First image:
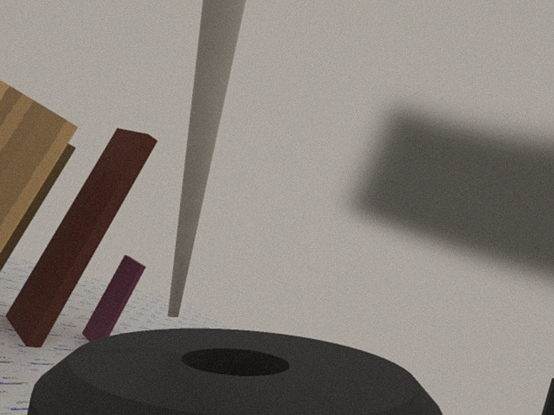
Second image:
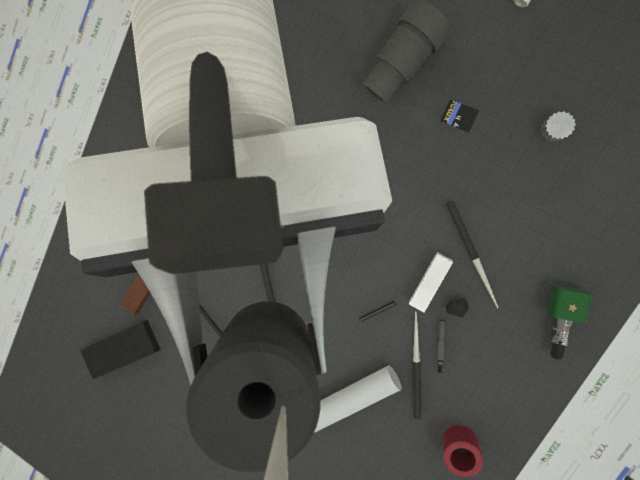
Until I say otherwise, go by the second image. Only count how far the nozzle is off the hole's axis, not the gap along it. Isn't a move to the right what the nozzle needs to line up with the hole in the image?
No

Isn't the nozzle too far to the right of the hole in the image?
Yes

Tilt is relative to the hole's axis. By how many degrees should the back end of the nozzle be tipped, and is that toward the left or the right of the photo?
1.7°, toward the right.

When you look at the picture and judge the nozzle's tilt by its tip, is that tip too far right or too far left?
The tip is too far right.
